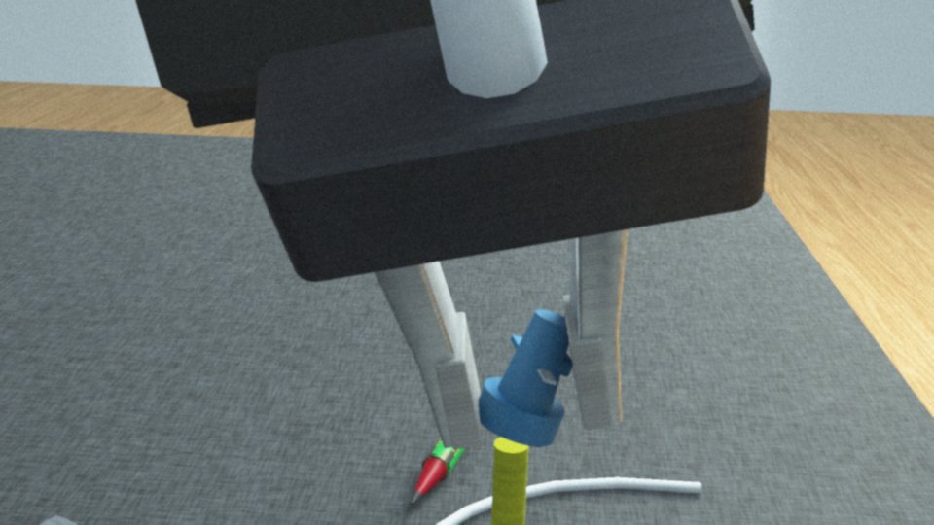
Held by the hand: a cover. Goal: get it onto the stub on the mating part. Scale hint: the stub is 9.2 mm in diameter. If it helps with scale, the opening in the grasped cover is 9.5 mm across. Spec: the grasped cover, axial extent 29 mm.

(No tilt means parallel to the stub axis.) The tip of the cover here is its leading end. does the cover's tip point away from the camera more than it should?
no
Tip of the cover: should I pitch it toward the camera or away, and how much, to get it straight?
Away, 7.0°
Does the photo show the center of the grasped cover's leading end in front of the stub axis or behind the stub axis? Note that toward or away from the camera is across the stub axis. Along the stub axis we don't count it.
In front
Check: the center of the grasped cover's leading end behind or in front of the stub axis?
In front
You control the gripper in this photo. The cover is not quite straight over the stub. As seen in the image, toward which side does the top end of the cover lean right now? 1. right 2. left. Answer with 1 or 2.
1
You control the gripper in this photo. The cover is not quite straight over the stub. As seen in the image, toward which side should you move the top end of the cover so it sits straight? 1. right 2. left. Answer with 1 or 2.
2
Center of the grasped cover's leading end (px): [513, 426]
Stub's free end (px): [511, 444]
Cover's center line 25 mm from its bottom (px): [548, 334]
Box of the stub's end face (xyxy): [494, 435, 528, 452]
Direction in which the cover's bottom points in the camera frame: [-0.33, 0.92, 0.23]
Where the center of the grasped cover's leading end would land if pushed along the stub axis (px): [511, 479]
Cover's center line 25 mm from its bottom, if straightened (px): [517, 332]
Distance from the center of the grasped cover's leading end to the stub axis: 17.6 mm
